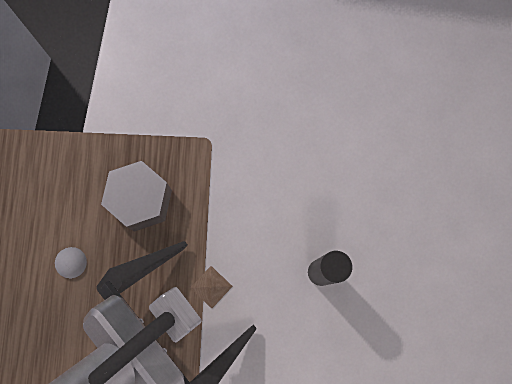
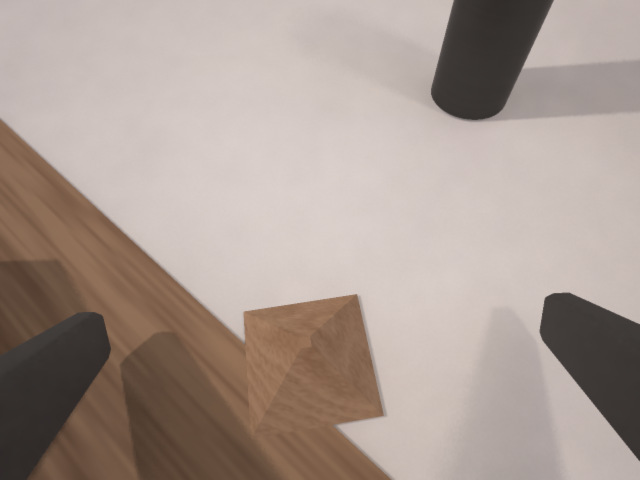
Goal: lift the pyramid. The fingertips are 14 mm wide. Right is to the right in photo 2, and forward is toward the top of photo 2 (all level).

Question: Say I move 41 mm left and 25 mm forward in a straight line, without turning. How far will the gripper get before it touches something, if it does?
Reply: About 34 mm
